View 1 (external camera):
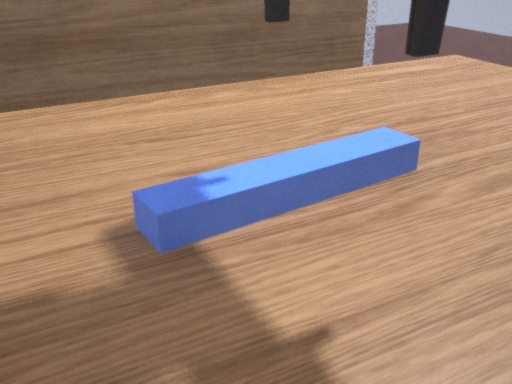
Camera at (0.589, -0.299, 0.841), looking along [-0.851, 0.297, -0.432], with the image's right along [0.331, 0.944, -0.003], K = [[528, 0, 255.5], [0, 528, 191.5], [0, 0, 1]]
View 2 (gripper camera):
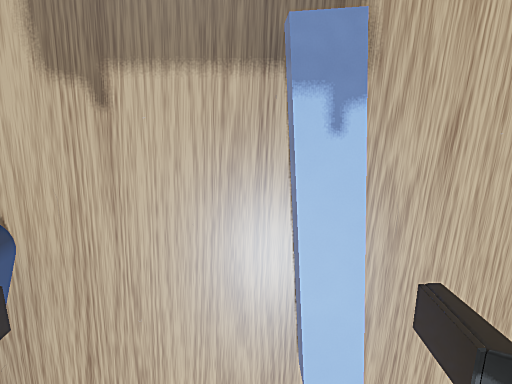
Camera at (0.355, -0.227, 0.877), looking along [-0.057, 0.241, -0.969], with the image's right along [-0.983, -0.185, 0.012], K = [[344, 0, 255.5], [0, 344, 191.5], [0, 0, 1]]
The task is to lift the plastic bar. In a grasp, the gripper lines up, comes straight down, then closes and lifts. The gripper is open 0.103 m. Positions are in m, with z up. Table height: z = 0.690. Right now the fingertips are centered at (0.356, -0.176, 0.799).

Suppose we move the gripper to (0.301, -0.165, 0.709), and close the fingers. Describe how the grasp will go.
It's held firmly, and lifts cleanly.
